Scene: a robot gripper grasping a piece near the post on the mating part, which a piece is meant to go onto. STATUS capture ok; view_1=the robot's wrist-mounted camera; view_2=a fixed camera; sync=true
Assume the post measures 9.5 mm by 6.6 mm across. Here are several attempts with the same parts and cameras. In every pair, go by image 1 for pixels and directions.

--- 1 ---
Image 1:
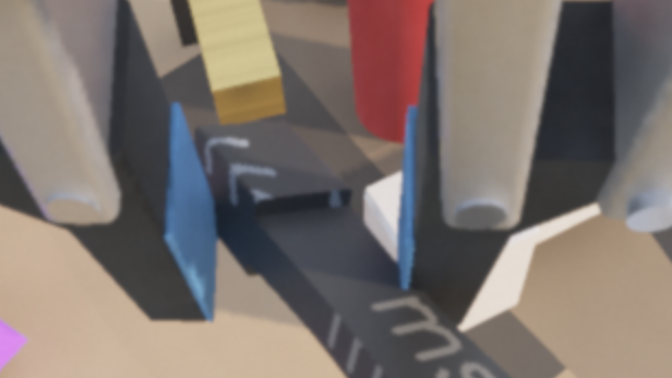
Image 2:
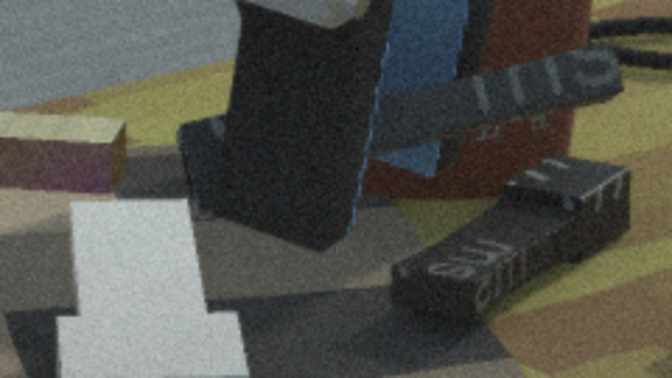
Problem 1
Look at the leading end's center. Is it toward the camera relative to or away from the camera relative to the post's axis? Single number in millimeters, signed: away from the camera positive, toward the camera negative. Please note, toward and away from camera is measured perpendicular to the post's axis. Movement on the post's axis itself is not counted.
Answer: 0.0
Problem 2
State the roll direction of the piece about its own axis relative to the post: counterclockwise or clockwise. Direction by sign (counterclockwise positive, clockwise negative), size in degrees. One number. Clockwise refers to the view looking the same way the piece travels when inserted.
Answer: -22
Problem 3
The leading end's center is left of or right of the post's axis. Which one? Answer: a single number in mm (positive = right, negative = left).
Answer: -3.9

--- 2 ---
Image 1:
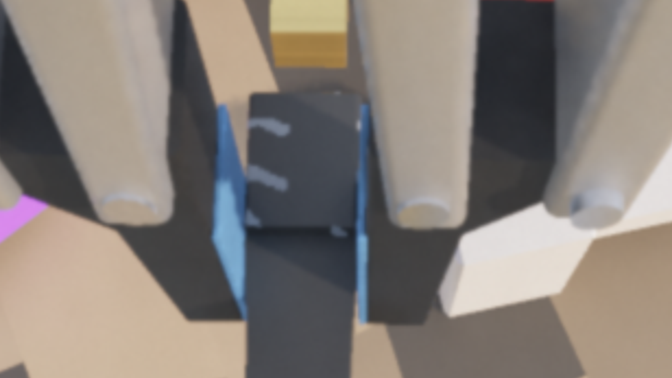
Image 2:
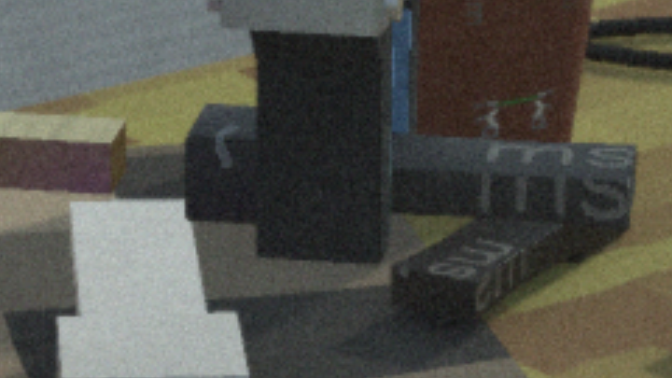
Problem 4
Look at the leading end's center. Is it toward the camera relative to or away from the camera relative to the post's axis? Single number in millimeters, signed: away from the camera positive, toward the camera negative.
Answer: 0.0
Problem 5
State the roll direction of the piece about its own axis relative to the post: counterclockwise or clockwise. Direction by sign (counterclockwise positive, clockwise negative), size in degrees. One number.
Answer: 0
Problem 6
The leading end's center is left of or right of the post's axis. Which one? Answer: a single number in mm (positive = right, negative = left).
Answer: 0.0

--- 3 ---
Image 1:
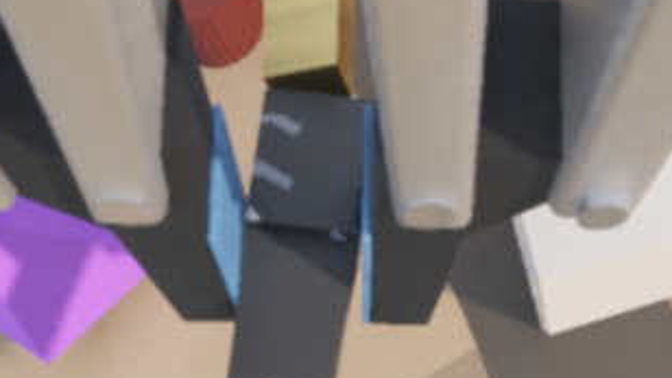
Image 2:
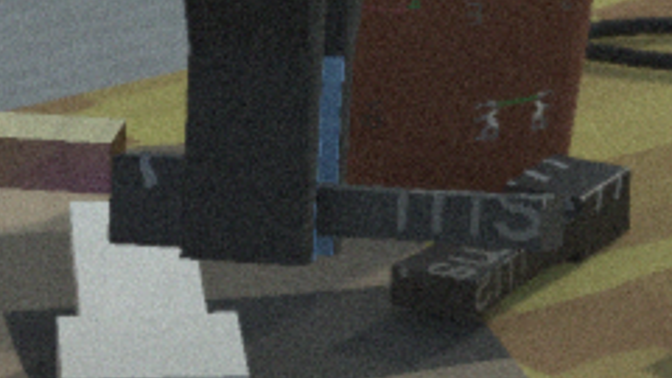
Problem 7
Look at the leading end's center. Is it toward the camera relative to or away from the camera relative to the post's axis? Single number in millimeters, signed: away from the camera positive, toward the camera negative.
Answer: 4.8
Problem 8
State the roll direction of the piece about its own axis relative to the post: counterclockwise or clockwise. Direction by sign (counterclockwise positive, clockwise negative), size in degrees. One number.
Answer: -17
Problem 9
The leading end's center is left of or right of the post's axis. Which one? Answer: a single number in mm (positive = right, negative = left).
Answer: 1.9

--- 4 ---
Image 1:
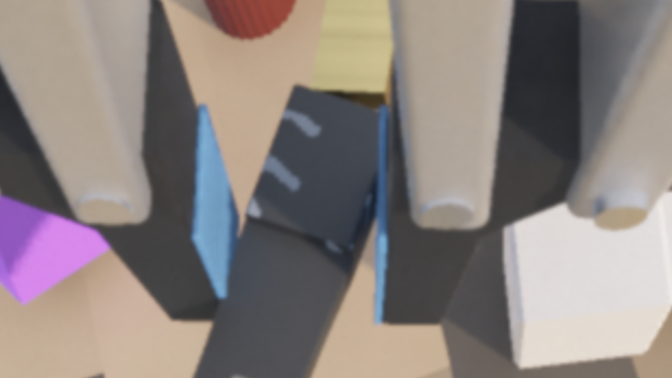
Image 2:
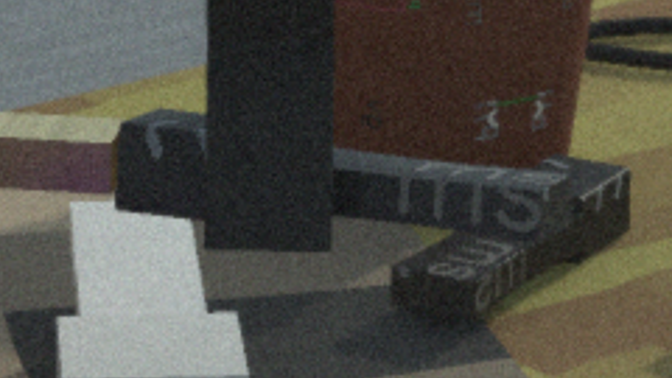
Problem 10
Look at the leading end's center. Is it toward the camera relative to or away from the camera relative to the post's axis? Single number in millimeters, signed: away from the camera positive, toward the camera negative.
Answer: 0.1
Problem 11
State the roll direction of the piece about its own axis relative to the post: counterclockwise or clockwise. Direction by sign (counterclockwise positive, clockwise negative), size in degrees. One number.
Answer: -9
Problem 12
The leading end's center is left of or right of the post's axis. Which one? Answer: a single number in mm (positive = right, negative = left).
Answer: -0.1

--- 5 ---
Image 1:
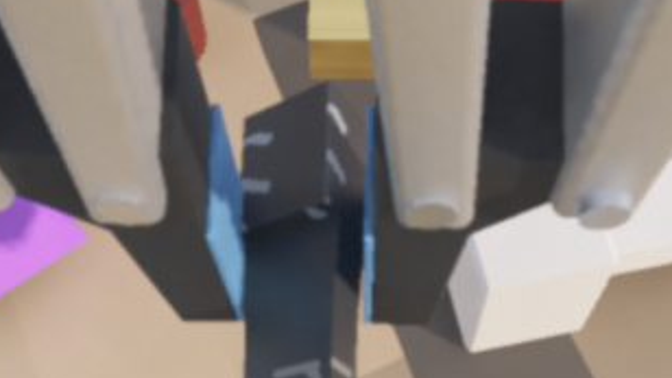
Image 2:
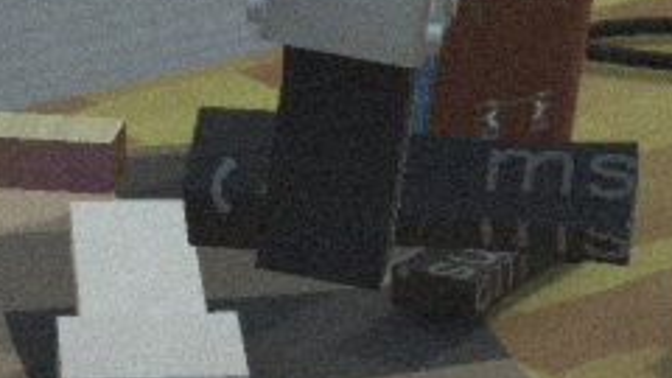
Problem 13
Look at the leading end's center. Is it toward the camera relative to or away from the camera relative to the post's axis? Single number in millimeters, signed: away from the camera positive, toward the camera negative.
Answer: 0.5
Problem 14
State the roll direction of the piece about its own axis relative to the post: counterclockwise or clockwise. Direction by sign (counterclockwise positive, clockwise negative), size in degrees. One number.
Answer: 30
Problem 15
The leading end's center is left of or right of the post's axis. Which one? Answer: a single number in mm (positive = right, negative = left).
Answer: -4.5
